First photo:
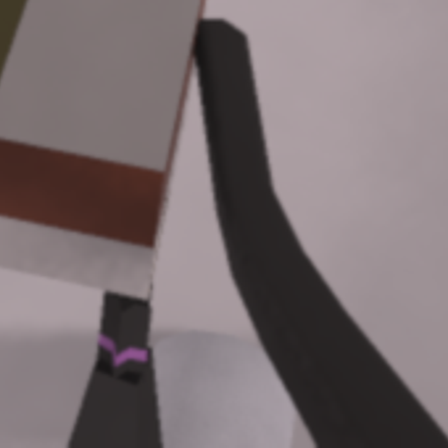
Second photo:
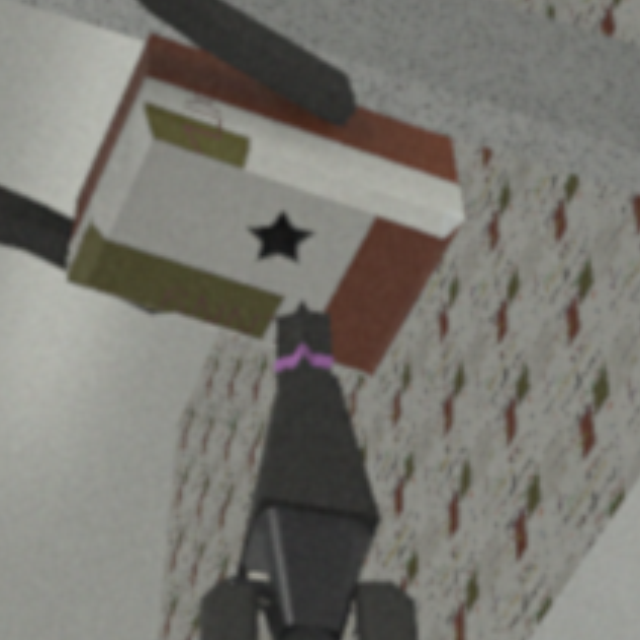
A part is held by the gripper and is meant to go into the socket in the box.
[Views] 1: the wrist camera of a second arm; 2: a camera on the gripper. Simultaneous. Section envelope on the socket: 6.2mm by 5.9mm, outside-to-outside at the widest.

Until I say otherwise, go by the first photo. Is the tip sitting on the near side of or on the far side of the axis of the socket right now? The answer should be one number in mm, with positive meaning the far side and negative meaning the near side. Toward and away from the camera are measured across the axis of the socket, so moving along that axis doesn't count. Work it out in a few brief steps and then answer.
The first photo: tip at (130, 293), socket at (91, 140)
The second photo: tip at (303, 321), socket at (280, 239)
Let g be the gap along the axis, d the offset away from the first photo's camera, and s the offset to the right in the first photo
s ≈ 5.1 mm
In the first photo it looks 13.5 mm out along the axis: 0.7 g - 0.71 d + 0.02 s = 13.5
In the second photo it looks 7.3 mm out along the axis: 0.6 g + 0.39 d - 0.7 s = 7.3
Solving: g = 18.5 mm, d = -0.6 mm
Answer: -0.6

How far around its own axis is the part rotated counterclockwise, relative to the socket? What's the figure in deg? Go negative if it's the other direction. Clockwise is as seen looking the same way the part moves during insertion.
+10

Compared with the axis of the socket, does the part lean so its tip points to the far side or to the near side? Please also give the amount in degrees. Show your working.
Tip at (130, 293)
20 mm back along its center line: (114, 428)
If it were straight, that would be at (115, 427)
The difference has a component of 1.1 px to the near side
At about 8.67 px/mm, that's 1.1 / 8.67 = 0.1 mm
Its back end leans asin(0.1 / 20) = 0° that way
Answer: 0 degrees

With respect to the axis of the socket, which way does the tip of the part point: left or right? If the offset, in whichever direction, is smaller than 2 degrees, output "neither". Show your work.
Tip at (130, 293)
20 mm back along its center line: (114, 428)
If it were straight, that would be at (115, 427)
The difference has a component of 0.7 px left
At about 9.94 px/mm, that's 0.7 / 9.94 = 0.1 mm
Its back end leans asin(0.1 / 20) = 0° that way
Answer: neither
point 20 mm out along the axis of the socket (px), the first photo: (76, 291)
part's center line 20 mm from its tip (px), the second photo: (306, 479)
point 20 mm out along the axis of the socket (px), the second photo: (282, 373)
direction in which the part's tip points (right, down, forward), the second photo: [-0.02, -0.58, 0.81]
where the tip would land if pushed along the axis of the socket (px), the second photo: (300, 199)
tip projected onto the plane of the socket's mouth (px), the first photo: (147, 153)
